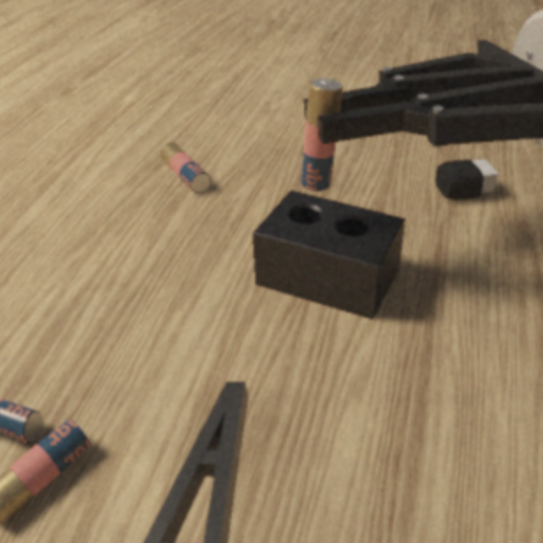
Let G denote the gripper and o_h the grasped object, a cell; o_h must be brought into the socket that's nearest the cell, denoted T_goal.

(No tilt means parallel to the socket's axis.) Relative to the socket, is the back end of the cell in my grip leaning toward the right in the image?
Yes
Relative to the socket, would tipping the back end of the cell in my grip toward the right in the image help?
No
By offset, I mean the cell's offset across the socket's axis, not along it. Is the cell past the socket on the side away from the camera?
No
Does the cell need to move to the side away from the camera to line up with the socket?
Yes
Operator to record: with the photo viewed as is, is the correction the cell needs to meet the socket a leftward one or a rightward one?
Leftward
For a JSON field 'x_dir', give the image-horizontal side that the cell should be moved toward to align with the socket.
left
